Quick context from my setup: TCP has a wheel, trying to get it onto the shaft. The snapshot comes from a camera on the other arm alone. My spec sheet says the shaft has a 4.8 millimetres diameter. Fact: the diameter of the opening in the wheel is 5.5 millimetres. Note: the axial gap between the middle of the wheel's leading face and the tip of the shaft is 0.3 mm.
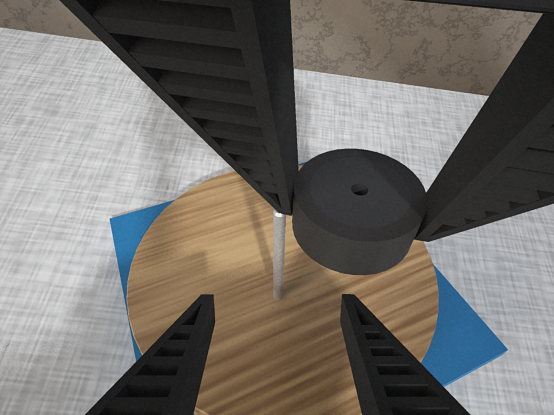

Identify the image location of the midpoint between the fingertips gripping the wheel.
x=354, y=210
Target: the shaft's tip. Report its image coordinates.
x=279, y=210
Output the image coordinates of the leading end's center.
x=351, y=225
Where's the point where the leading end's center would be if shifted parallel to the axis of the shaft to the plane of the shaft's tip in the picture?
x=350, y=226
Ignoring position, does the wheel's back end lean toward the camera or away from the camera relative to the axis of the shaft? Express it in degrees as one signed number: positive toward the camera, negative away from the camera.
0
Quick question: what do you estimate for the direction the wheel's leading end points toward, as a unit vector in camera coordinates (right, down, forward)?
[-0.01, 0.68, 0.73]
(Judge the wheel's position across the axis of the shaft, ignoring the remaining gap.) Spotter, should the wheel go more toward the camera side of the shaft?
No
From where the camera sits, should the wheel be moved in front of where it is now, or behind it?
behind
